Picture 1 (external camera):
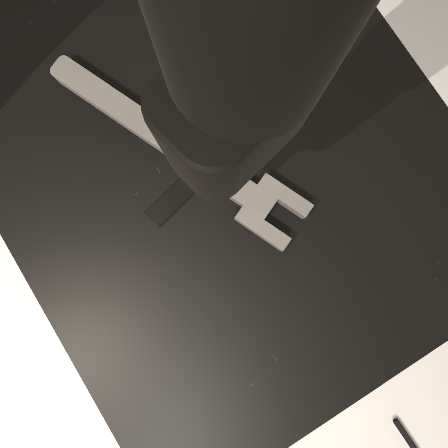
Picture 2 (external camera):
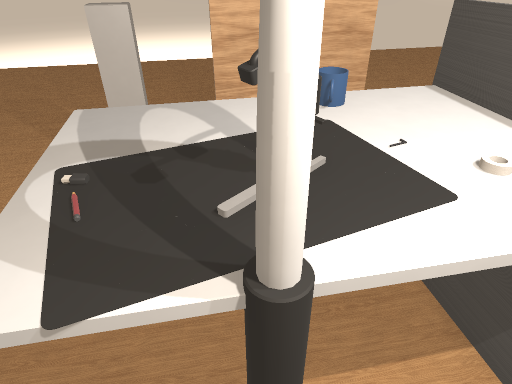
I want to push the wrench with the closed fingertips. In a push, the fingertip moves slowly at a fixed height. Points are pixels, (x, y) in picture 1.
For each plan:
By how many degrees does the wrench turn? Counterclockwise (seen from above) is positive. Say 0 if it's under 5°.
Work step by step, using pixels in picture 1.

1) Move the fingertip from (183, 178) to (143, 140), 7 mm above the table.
Center of mass: (186, 153)
Looking along the push, its line passes 18 mm left of the center of mass.
The fingertip meets that side 81° from head-on, so it slides along it, and the force ends up near the center of mass.
Answer: 0
